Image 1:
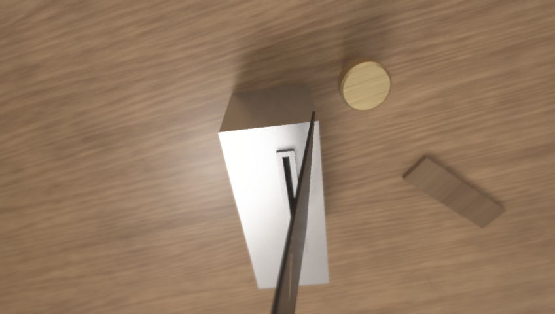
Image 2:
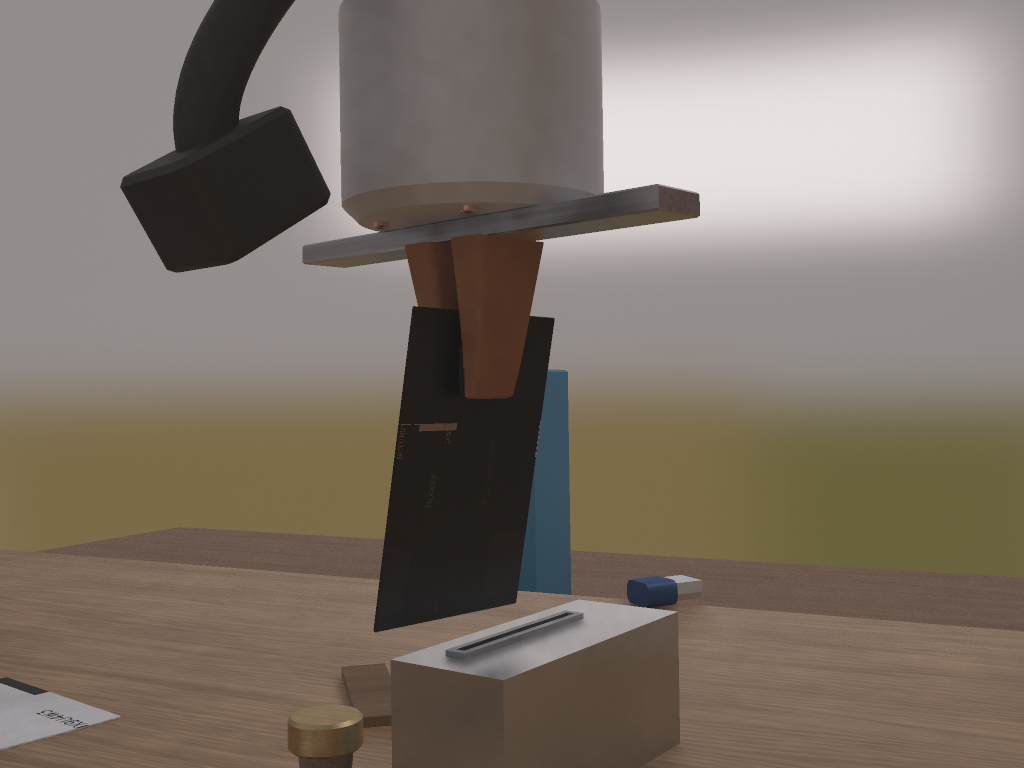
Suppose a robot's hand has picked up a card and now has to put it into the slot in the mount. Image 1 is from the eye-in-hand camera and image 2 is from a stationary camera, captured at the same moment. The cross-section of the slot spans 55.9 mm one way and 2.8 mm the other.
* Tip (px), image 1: (309, 176)
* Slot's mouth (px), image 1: (292, 210)
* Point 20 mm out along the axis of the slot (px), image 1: (295, 246)
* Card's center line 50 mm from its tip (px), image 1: (289, 296)
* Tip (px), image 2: (449, 616)
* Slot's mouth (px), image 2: (519, 630)
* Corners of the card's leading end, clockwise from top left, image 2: (377, 630), (510, 603), (512, 604), (379, 632)
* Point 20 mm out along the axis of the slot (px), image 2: (518, 561)
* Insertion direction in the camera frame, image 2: [0.02, 1.00, 0.00]
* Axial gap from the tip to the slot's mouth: 7 mm
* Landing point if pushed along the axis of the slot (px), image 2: (449, 642)
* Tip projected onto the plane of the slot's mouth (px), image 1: (307, 166)
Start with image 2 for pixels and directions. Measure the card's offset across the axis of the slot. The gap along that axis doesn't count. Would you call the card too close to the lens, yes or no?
Yes
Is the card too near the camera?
Yes
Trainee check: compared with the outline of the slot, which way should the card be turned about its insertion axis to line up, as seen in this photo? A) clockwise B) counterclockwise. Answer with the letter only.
B
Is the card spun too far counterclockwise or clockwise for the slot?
Clockwise
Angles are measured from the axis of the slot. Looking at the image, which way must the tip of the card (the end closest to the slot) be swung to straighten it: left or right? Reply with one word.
right
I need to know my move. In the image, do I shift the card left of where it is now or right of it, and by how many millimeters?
Right of it, 20 mm
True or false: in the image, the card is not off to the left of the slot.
False
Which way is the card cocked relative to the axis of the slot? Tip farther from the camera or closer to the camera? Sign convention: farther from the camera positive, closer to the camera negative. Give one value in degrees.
7
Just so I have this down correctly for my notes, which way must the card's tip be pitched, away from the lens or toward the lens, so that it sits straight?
Toward
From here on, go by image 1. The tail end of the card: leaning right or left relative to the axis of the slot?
Left
